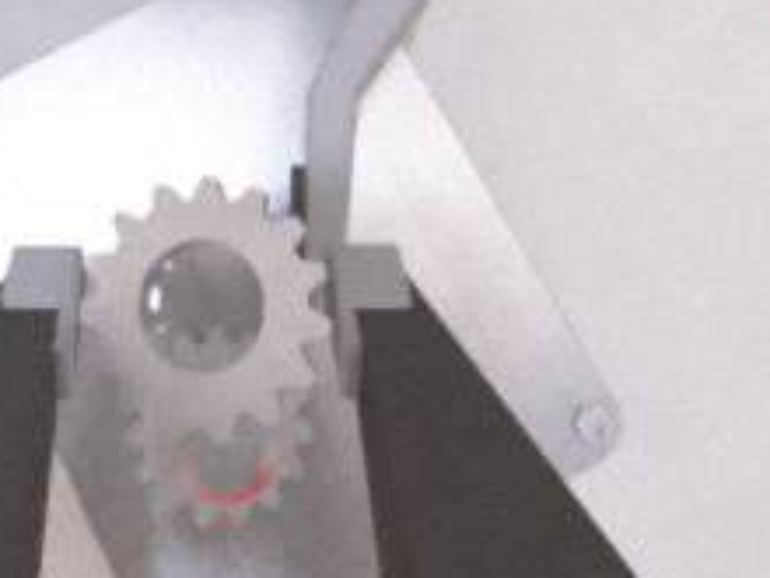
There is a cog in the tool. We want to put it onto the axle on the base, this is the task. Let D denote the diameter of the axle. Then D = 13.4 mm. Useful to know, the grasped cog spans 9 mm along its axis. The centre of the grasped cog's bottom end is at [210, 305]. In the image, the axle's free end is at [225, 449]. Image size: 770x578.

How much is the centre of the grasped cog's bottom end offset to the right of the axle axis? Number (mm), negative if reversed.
-2.2

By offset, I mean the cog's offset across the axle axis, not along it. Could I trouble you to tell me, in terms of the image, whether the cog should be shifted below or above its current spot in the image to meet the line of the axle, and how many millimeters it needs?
Below, 17.6 mm

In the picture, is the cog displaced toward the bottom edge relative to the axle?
No

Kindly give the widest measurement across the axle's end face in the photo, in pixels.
83 px

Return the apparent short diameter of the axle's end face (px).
76 px

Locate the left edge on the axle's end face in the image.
[187, 449]

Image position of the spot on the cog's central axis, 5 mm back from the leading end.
[205, 305]

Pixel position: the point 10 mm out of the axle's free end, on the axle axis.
[228, 460]

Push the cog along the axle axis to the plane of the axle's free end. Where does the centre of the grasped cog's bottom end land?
[207, 303]
